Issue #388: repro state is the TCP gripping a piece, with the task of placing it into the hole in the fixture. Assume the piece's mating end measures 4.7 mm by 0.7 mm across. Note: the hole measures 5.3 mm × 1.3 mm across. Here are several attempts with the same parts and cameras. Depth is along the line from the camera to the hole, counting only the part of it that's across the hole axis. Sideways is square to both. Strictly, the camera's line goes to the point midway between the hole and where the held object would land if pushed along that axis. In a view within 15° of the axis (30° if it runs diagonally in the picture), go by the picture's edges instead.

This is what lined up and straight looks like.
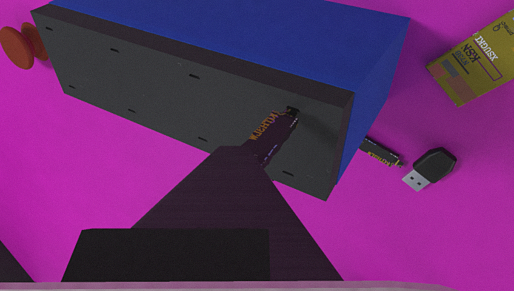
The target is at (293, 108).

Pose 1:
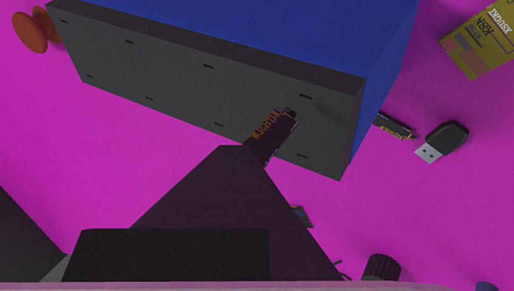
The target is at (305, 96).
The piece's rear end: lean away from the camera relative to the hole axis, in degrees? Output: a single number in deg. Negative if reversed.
-5
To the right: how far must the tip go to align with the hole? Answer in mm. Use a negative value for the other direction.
1
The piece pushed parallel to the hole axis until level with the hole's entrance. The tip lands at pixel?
(302, 95)
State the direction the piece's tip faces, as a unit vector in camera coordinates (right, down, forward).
[0.50, -0.58, 0.64]

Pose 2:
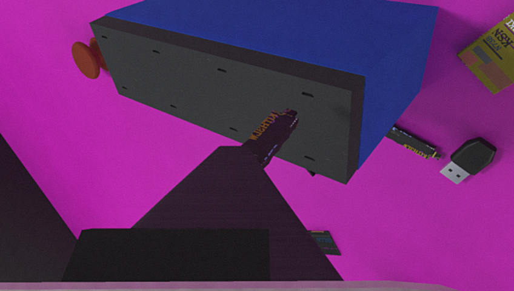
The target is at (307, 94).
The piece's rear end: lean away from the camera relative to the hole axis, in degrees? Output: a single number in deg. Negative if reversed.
-5
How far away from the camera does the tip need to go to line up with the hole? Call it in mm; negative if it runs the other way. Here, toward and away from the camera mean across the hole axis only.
3
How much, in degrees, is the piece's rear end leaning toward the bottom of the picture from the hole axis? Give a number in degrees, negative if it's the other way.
4
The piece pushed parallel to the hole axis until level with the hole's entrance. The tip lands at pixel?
(312, 90)
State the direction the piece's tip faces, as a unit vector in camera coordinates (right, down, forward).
[0.50, -0.58, 0.64]

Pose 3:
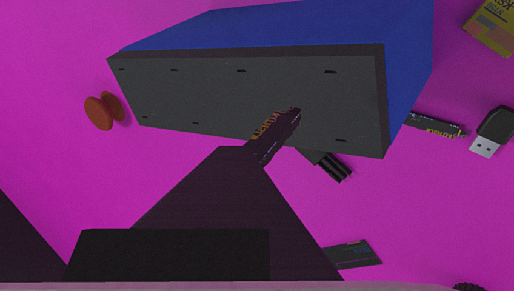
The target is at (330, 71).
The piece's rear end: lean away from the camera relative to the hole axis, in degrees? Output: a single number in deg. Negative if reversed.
2
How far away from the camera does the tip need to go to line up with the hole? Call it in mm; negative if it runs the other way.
-1
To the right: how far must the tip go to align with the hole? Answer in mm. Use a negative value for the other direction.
1
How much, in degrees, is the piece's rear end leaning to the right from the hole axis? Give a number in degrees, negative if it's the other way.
0
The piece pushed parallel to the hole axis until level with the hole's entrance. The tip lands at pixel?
(325, 71)
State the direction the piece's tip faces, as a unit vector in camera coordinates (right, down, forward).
[0.53, -0.60, 0.60]

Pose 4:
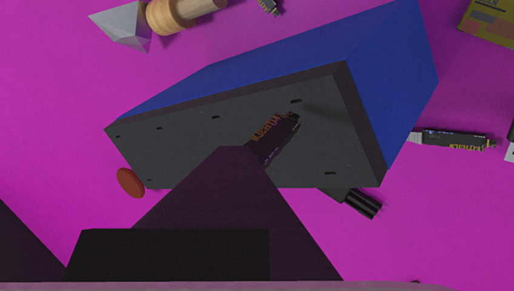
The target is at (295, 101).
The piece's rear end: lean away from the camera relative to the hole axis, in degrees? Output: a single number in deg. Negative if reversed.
-1
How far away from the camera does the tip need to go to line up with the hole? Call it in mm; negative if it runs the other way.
-1
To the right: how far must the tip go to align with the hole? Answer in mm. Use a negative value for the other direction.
-2
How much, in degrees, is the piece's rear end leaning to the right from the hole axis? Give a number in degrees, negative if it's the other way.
-2
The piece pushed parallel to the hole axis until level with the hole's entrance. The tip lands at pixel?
(299, 107)
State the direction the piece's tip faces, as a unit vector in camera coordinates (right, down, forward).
[0.52, -0.55, 0.65]

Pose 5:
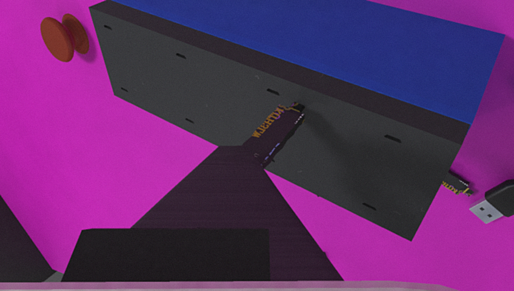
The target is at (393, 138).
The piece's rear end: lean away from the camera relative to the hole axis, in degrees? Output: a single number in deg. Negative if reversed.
6
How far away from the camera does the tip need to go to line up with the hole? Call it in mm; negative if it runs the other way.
-12
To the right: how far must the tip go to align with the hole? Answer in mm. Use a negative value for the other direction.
29
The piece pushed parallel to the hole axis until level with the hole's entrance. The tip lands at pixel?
(299, 104)
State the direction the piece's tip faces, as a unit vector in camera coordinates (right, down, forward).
[0.56, -0.63, 0.54]

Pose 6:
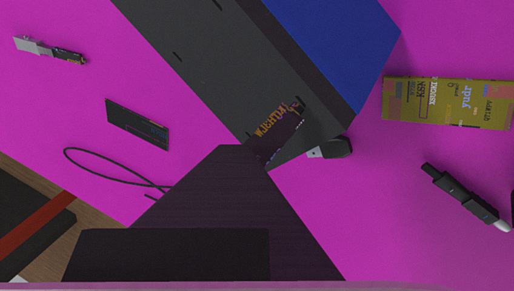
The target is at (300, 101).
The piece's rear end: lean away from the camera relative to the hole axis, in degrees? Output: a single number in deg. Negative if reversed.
7
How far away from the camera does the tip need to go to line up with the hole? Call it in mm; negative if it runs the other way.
1
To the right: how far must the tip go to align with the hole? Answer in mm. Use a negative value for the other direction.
-1
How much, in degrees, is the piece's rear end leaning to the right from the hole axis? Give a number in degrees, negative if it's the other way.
-2
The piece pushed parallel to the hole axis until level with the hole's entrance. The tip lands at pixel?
(303, 100)
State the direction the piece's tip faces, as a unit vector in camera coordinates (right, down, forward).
[0.56, -0.62, 0.55]

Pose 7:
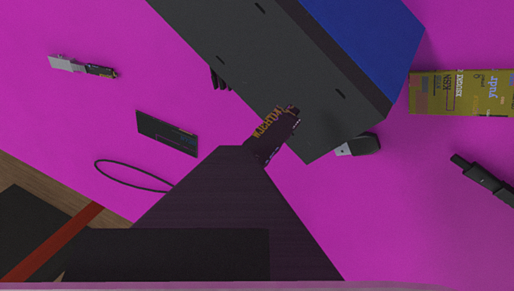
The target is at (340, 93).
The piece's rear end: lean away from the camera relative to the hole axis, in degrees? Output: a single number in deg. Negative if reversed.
3
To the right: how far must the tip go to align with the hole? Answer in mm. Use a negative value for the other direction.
10
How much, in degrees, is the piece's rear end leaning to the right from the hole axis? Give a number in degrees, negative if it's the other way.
-1
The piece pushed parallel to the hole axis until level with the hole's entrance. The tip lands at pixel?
(317, 80)
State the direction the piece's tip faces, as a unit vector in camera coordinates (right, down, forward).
[0.52, -0.61, 0.60]
